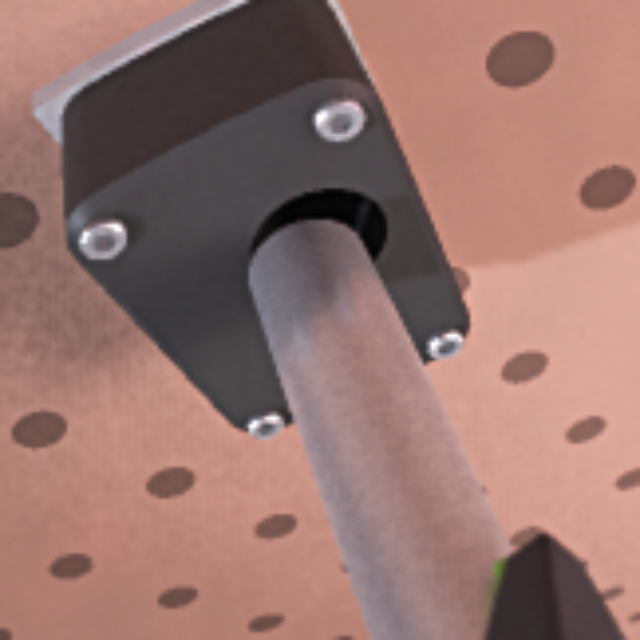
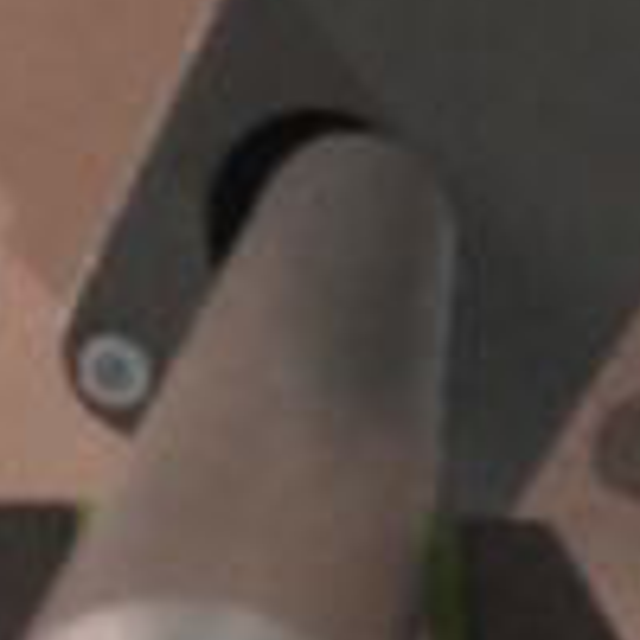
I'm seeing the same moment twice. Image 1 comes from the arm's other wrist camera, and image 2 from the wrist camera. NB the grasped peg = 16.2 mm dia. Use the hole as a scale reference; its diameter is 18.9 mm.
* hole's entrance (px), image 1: (320, 242)
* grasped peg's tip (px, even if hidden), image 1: (305, 262)
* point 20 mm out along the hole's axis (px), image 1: (355, 340)
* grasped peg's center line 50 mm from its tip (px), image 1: (413, 525)
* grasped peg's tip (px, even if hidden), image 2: (356, 232)
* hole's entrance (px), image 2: (316, 228)
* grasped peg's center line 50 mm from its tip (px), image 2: (299, 431)
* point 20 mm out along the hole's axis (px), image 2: (320, 271)
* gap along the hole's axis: 0.9 mm
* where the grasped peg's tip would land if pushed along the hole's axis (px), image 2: (356, 230)
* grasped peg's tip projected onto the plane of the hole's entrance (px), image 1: (303, 258)
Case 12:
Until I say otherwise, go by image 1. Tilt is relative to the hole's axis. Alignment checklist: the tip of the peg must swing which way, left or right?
right
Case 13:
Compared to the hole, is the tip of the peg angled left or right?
Left.
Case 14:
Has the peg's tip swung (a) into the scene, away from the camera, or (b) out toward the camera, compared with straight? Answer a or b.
a
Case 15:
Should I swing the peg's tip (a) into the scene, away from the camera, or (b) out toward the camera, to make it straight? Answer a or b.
b
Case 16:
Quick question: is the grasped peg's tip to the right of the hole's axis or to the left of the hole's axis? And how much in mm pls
left, 2.8 mm
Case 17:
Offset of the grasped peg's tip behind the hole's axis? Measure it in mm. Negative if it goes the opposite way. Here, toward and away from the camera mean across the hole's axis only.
1.9
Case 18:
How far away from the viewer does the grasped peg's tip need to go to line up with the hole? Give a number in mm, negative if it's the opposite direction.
-1.9
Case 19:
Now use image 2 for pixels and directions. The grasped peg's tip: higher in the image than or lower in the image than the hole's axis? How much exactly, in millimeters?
lower, 0.2 mm
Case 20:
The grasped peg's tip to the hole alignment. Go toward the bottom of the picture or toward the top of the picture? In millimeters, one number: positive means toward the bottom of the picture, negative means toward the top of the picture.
-0.2
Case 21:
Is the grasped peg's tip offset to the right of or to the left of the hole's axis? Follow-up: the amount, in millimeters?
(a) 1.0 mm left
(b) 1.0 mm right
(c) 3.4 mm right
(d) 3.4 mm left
c
